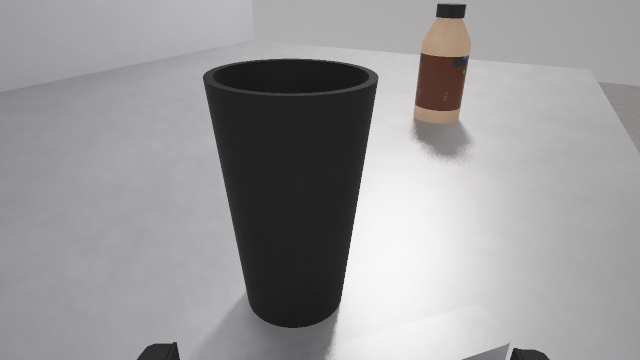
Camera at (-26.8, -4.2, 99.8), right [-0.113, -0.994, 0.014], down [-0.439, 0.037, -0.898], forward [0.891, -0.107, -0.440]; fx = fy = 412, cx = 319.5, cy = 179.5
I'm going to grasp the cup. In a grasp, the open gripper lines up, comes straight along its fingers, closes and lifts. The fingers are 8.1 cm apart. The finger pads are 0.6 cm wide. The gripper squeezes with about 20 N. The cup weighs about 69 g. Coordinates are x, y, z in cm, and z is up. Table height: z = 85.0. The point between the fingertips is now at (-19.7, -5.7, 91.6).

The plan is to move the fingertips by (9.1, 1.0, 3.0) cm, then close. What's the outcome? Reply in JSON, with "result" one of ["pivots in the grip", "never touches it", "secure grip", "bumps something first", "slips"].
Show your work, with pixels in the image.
Open fingertips: (187, 120) and (386, 123)
Their height above the table: 9.5 cm
Way in: clear.
The fingers overlap it by 2.7 cm from their tips.
Width at the pads: 6.3 cm
Once gripped, the pads press on it about 10° from head-on.
Weight: about 69 g
Center of mass: (293, 199)
The pads can hold that.
Answer: {"result": "secure grip"}

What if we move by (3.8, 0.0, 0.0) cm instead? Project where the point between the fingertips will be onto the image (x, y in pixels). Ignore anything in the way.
(325, 258)

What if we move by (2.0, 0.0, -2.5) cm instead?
(330, 357)

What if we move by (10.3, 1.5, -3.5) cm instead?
(278, 239)

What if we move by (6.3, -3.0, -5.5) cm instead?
(382, 320)

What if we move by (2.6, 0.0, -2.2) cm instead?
(328, 338)
